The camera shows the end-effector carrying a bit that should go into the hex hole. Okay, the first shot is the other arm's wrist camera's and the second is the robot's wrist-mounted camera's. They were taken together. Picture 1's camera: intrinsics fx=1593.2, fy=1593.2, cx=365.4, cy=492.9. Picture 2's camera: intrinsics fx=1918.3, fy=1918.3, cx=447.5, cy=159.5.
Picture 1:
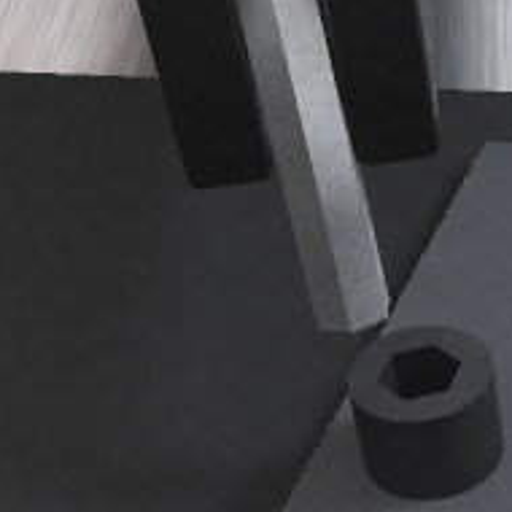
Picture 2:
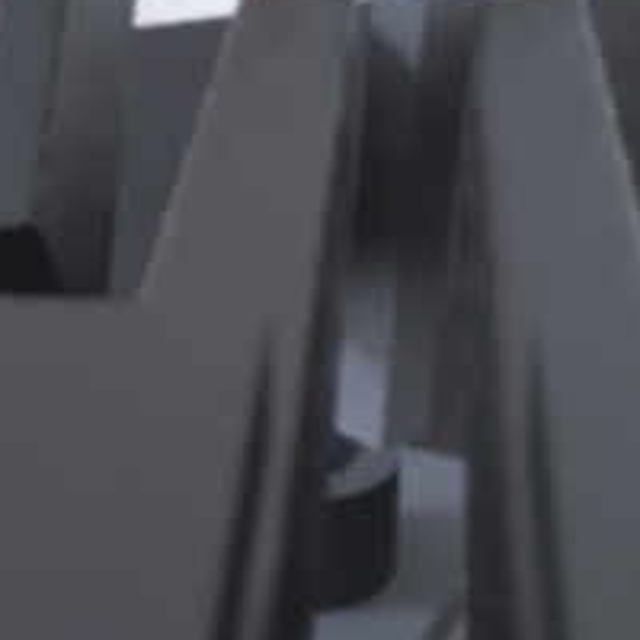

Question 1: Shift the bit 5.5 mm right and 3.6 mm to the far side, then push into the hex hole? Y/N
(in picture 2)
No. That move goes the wrong way. Tilt the bit's back end 3° left and 12° to the far side, pivoting on its tip. Turn it 21° clockwise, as seen from its back end. Shift the bit 5.5 mm left and 3.6 mm to the far side. Then guide it straight in.
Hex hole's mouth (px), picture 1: [419, 372]
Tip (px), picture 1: [354, 318]
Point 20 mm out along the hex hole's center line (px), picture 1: [389, 201]
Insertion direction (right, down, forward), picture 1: [0.16, 0.71, 0.68]
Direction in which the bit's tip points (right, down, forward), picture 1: [0.21, 0.83, 0.51]
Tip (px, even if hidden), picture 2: [381, 420]
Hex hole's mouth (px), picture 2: [310, 450]
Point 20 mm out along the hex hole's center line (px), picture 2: [313, 222]
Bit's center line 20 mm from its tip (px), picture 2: [402, 211]
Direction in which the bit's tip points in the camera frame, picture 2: [-0.09, 0.83, 0.56]
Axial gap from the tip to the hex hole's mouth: 4.9 mm
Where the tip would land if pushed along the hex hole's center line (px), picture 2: [379, 475]
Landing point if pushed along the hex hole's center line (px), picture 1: [362, 357]
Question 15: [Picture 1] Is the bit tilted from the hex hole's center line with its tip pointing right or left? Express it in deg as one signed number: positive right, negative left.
2
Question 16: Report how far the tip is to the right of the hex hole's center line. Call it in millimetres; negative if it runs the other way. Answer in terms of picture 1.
-5.3
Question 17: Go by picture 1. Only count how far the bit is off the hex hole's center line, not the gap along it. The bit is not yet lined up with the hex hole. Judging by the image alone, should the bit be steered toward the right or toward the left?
Toward the right
